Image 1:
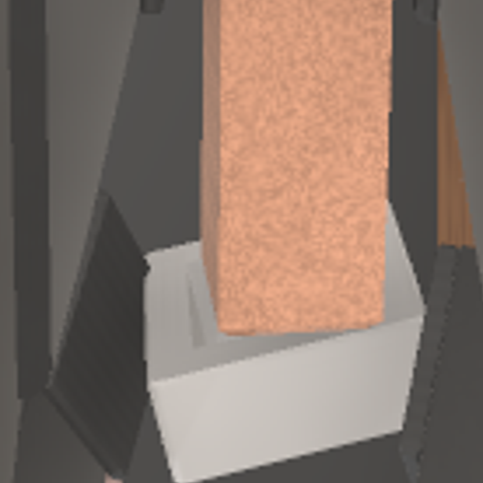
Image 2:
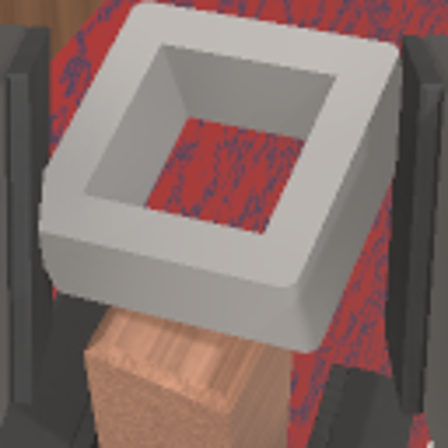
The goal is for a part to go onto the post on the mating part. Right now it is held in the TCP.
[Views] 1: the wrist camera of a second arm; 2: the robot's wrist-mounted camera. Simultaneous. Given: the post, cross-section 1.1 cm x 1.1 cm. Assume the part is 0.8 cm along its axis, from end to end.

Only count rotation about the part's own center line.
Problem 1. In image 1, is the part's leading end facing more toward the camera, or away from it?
Toward

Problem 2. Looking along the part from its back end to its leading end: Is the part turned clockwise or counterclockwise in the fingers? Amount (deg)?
Clockwise, 22°
